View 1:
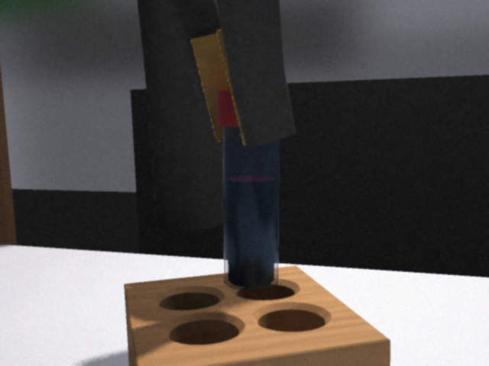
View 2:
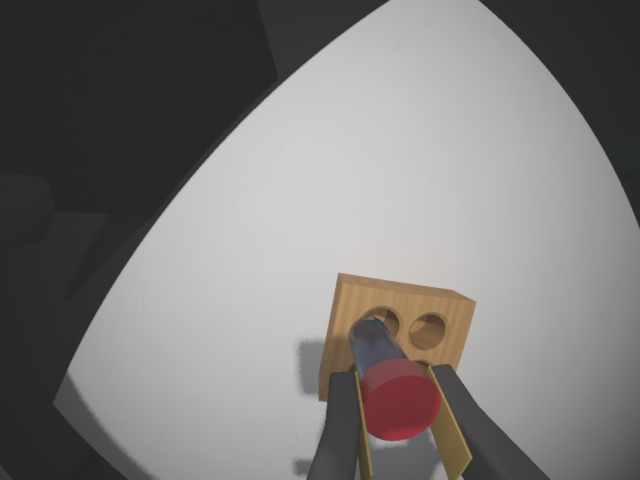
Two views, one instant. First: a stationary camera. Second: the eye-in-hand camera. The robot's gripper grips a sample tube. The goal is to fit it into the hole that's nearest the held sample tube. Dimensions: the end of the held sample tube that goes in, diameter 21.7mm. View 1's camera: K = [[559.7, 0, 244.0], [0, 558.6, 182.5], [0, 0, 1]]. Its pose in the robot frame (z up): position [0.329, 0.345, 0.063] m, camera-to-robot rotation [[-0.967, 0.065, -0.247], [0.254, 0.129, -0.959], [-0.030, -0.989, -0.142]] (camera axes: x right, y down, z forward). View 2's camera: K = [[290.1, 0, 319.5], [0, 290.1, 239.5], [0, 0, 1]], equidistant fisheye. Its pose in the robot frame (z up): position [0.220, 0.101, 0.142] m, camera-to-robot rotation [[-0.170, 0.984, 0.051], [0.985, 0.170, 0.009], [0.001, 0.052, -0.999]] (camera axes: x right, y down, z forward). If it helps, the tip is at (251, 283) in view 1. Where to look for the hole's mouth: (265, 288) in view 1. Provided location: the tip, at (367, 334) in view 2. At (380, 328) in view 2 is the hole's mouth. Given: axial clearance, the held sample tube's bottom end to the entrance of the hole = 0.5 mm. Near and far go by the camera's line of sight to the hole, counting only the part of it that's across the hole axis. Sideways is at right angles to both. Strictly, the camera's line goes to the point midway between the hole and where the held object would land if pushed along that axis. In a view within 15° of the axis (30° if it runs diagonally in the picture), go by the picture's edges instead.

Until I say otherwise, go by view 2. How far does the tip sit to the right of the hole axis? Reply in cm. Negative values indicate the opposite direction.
-0.77
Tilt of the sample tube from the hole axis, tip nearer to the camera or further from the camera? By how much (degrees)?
2° further
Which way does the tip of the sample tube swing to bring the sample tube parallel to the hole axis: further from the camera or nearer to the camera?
nearer
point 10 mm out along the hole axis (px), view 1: (264, 263)
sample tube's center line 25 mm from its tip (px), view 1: (251, 221)
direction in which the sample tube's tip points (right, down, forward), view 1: [0.00, 0.99, 0.12]
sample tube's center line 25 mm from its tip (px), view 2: (375, 351)
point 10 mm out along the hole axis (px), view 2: (384, 335)
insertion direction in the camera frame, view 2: [0.00, -0.05, 1.00]
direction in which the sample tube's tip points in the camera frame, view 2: [0.01, -0.02, 1.00]
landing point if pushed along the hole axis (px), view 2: (367, 333)
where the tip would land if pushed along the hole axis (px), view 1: (251, 284)
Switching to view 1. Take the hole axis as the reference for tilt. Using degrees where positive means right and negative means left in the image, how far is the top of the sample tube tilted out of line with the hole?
2°
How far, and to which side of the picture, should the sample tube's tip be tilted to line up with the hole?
2° to the right
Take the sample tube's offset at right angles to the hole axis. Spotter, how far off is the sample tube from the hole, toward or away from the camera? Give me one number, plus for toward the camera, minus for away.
-5.3 mm
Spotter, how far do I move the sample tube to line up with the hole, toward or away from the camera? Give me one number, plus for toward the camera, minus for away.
+5.3 mm
